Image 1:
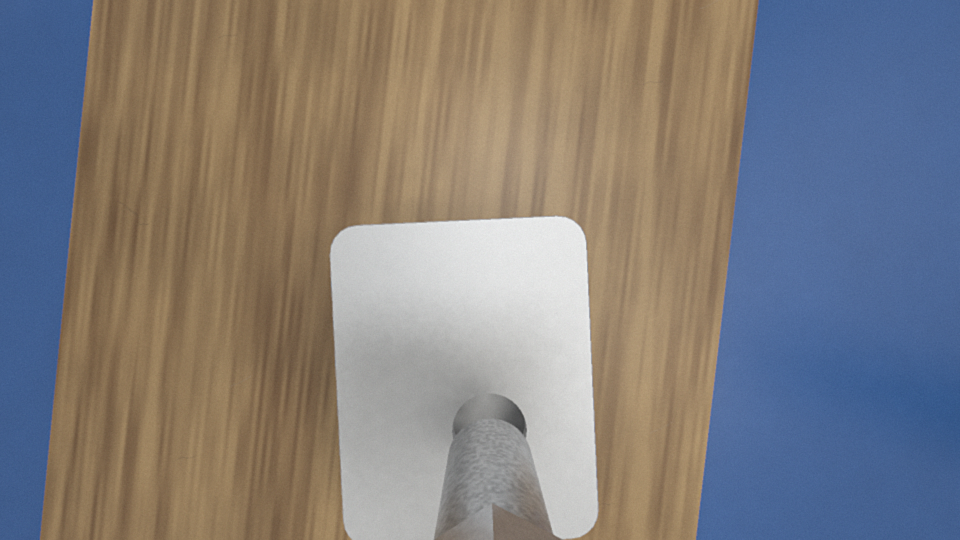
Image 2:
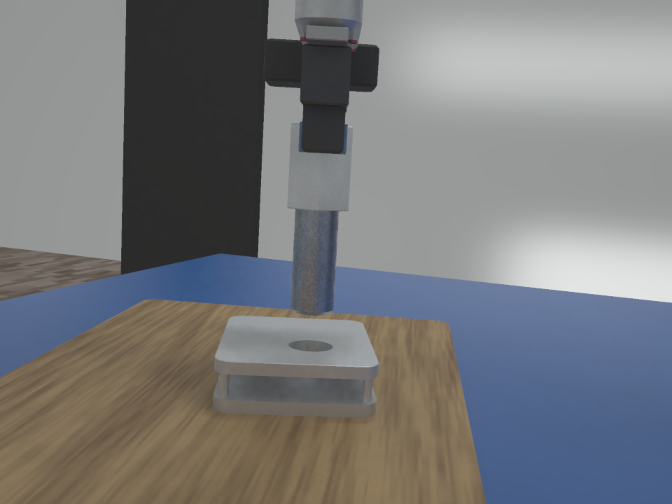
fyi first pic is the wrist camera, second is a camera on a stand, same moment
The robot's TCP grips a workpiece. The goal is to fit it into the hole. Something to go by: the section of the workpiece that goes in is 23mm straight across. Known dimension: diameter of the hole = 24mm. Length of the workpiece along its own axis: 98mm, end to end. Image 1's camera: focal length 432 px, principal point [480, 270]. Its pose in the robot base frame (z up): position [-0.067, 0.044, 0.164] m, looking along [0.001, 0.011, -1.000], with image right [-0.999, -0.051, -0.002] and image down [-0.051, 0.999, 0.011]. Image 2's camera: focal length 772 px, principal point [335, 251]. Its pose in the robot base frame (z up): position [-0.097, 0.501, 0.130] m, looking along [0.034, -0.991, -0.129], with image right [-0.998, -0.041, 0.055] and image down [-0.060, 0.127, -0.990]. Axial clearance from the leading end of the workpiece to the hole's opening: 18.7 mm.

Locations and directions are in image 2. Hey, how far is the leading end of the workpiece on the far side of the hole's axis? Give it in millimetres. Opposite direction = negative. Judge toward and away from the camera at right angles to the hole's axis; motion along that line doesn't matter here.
0
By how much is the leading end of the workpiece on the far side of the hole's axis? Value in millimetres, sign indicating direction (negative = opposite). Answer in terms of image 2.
0
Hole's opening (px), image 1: [489, 430]
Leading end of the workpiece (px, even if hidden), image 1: [489, 457]
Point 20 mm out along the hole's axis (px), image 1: [491, 458]
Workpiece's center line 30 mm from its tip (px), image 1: [492, 521]
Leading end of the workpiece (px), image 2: [311, 311]
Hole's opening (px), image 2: [310, 345]
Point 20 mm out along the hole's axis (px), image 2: [312, 309]
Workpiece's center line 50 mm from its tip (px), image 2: [316, 218]
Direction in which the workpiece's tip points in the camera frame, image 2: [-0.06, 0.99, 0.13]
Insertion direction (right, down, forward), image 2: [-0.06, 0.99, 0.13]
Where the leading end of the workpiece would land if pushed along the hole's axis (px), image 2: [310, 345]
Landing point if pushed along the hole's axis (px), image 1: [488, 431]
